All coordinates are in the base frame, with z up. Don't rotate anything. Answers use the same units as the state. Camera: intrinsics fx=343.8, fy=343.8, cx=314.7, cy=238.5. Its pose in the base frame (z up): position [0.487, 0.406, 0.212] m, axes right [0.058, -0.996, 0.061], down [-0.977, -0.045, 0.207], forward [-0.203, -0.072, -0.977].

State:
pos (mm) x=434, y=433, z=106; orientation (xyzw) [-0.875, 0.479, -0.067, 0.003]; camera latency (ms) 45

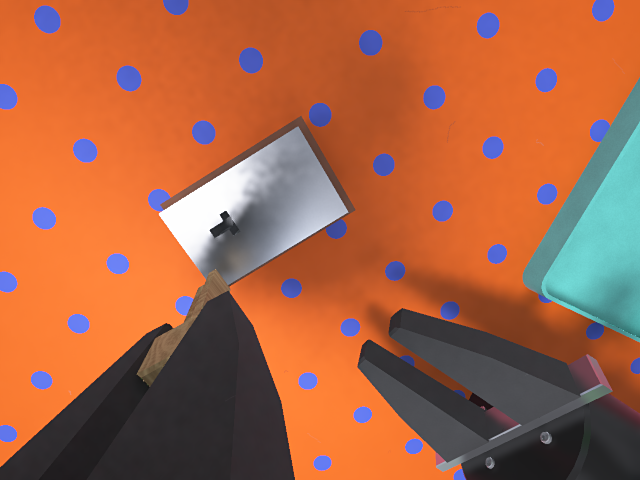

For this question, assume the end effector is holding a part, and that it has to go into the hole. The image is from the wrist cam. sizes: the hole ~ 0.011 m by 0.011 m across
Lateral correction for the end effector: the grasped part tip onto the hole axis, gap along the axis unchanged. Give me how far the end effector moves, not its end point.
x=22, y=-2, z=0
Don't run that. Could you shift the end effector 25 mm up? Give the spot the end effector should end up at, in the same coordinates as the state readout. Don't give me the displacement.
x=434, y=433, z=131
